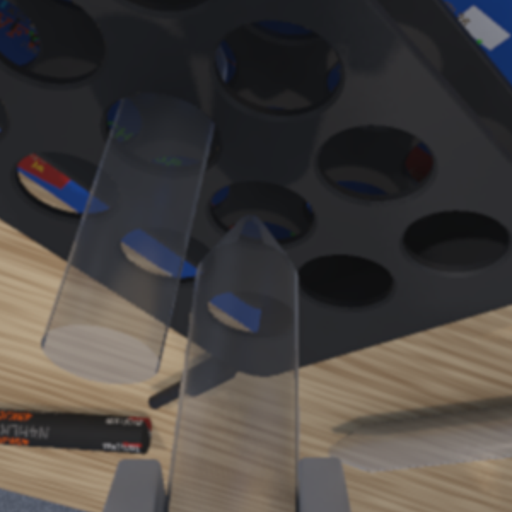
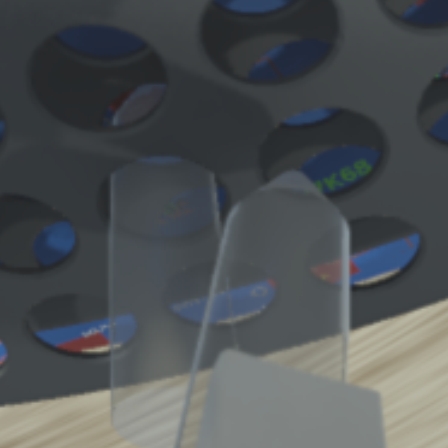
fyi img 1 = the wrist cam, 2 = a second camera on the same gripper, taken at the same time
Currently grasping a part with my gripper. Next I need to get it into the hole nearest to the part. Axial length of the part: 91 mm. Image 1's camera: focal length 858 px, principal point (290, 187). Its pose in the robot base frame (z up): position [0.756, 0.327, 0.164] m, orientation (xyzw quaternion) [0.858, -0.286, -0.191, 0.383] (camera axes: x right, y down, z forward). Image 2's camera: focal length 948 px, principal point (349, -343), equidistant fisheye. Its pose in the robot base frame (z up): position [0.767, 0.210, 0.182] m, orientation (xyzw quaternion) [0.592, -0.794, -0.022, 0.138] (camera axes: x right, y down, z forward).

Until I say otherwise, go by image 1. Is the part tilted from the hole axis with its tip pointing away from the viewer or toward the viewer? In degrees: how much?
Away, 16°
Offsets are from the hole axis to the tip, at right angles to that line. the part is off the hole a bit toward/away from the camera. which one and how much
toward, 6.2 mm
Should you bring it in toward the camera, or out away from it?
Out away from it
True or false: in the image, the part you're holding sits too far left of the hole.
True
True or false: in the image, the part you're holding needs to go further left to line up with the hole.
False
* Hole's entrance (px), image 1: (261, 217)
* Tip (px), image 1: (250, 224)
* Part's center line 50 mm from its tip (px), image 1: (238, 409)
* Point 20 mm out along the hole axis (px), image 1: (249, 292)
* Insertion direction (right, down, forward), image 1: [0.11, -0.77, 0.63]
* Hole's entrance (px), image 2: (322, 159)
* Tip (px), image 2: (293, 181)
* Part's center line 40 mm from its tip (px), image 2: (276, 321)
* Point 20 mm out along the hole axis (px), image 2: (343, 233)
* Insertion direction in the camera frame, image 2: [-0.19, -0.20, 0.96]
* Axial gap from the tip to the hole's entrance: 7.0 mm
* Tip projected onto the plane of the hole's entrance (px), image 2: (288, 157)
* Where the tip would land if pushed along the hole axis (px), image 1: (254, 199)
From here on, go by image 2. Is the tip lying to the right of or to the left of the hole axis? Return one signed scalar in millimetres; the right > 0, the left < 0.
-6.1
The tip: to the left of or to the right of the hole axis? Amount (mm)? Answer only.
Left, 6.1 mm
